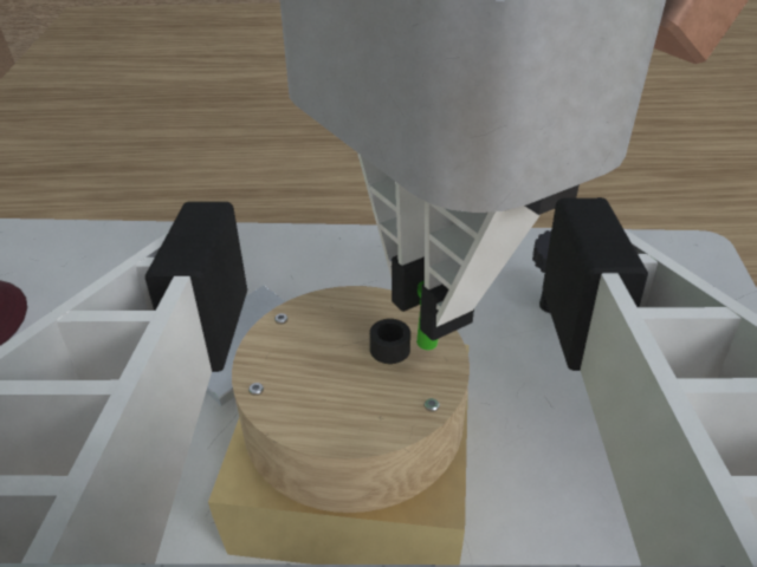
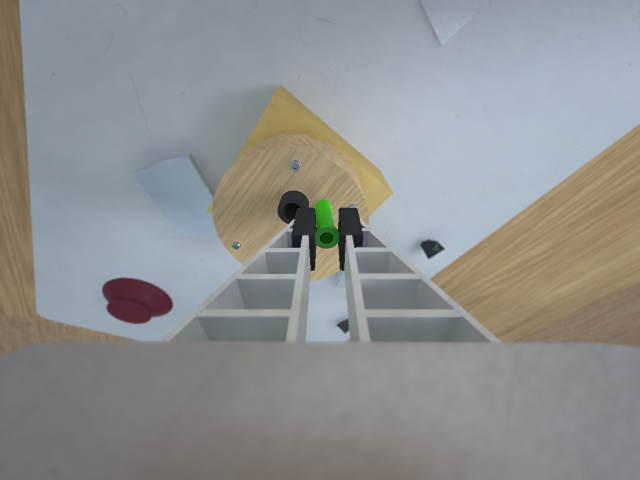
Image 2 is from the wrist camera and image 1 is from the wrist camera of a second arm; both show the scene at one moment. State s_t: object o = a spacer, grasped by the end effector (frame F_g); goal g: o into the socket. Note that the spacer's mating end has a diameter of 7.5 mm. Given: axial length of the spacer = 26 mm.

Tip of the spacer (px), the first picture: (427, 342)
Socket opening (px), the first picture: (390, 331)
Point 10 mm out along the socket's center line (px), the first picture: (390, 311)
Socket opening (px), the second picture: (292, 212)
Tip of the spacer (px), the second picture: (323, 206)
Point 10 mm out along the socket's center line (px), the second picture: (290, 223)
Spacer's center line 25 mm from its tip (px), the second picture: (326, 236)
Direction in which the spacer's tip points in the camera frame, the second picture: [-0.05, -0.58, 0.81]
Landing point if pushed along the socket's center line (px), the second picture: (323, 202)
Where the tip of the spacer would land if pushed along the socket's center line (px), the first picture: (426, 350)
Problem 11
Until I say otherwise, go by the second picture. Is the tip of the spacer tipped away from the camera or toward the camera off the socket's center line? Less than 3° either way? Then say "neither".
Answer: neither
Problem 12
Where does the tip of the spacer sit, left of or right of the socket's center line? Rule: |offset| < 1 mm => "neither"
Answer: Right
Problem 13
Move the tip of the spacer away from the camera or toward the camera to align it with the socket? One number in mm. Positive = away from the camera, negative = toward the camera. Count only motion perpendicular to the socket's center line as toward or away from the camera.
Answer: 7.9
